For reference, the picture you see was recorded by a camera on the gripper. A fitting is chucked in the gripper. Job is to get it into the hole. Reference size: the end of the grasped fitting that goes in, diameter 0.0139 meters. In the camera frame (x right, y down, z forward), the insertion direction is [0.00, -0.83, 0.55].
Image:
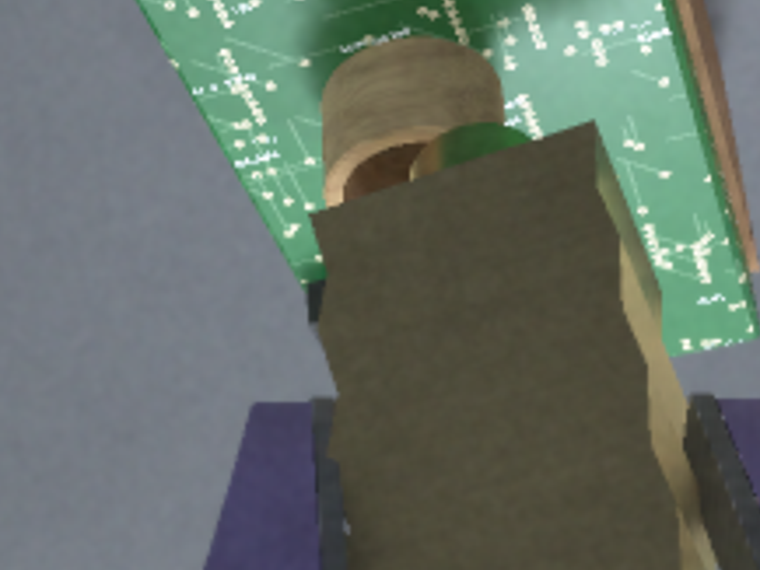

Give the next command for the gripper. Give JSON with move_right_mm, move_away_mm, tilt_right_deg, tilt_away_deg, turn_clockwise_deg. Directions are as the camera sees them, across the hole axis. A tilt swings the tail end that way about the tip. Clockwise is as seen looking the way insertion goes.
{"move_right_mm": -6.1, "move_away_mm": 3.6, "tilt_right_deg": -2, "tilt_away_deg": 5, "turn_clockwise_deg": 0}
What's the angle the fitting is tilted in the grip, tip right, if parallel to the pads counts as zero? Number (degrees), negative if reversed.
-2
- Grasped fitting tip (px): (476, 171)
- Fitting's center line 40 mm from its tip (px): (525, 483)
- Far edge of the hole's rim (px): (422, 241)
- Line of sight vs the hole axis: 49 degrees
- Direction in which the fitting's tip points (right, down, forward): [-0.03, -0.78, 0.63]
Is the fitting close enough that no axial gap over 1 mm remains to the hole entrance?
Yes
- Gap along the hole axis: 1 mm
